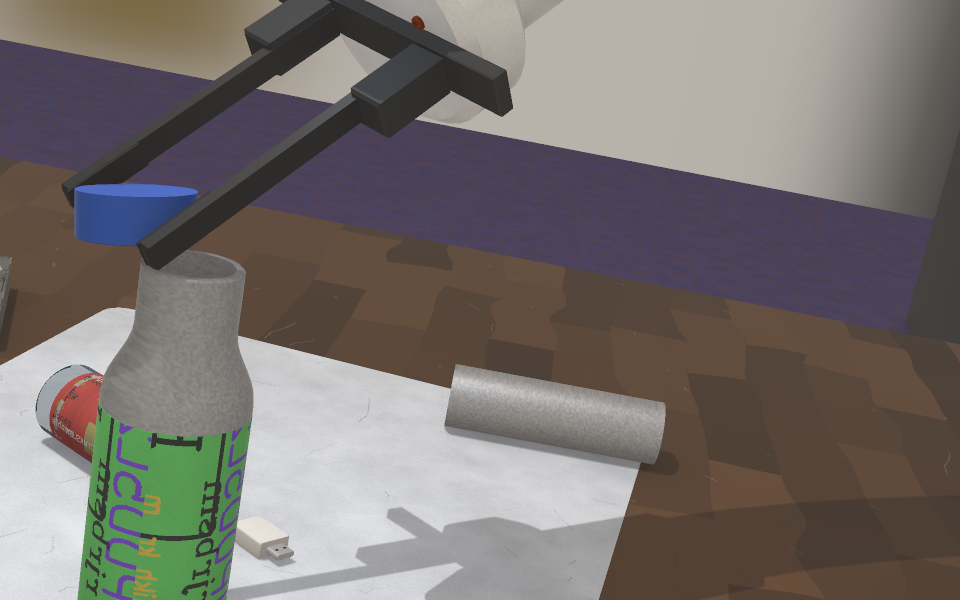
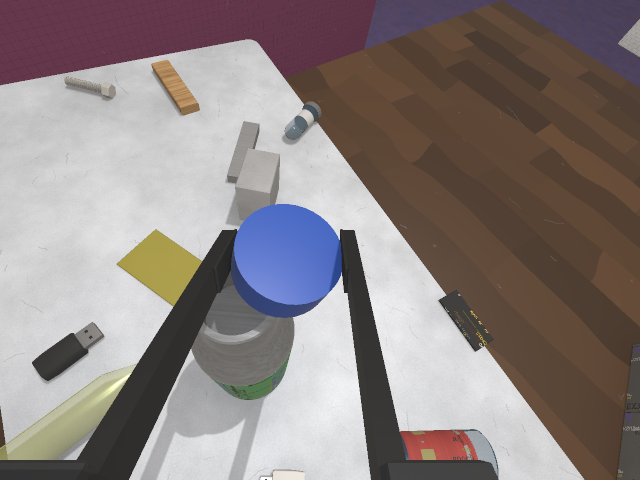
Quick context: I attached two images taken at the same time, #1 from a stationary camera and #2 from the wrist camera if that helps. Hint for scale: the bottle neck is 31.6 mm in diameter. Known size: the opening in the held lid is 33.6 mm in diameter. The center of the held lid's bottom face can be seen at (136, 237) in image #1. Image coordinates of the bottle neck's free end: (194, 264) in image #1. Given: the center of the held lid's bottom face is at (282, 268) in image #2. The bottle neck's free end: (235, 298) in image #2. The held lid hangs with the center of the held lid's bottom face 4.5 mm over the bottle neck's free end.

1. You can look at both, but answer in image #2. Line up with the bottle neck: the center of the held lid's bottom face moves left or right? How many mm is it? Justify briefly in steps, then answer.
Lower end at (282, 268), bottle neck at (235, 298)
Gap along the axis ≈ 4.5 mm
Pushed straight on, it lands at (281, 273)
Its miss has a component of 48.1 px right
Scale that way ≈ 2.8 px/mm
Offset = 48.1 / 2.8 = 17.2 mm
So: left, 17.2 mm
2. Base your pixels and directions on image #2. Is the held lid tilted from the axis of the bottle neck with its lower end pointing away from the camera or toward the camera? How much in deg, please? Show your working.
Lower end at (282, 268)
10 mm back along its center line: (288, 256)
If it were straight, that would be at (283, 256)
The difference has a component of 0.8 px toward the camera
At about 2.67 px/mm, that's 0.8 / 2.67 = 0.3 mm
Its tail end leans asin(0.3 / 10) = 2° that way, so its lower end points away from the camera
So: away, 2°
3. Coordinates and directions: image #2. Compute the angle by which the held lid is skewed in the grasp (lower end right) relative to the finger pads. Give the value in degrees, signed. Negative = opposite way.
-17
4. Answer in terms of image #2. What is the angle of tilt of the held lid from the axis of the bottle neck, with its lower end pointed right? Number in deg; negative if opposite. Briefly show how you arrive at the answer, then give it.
Lower end at (282, 268)
10 mm back along its center line: (288, 256)
If it were straight, that would be at (283, 256)
The difference has a component of 5.0 px right
At about 2.97 px/mm, that's 5.0 / 2.97 = 1.7 mm
Its tail end leans asin(1.7 / 10) = 10° that way, so its lower end points left
So: -10
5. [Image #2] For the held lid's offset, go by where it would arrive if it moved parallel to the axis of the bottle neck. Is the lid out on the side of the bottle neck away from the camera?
Yes
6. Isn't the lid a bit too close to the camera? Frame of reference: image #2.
No
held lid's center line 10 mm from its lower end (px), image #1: (137, 205)
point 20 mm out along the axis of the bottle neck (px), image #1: (201, 201)
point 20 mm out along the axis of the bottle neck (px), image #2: (229, 275)
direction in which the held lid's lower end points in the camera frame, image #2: [-0.30, 0.47, 0.83]
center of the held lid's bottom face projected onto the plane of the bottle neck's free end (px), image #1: (135, 251)
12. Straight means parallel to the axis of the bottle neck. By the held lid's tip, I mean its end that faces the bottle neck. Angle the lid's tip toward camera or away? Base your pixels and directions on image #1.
away
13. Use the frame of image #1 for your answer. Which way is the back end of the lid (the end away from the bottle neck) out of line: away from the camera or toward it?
Away from the camera
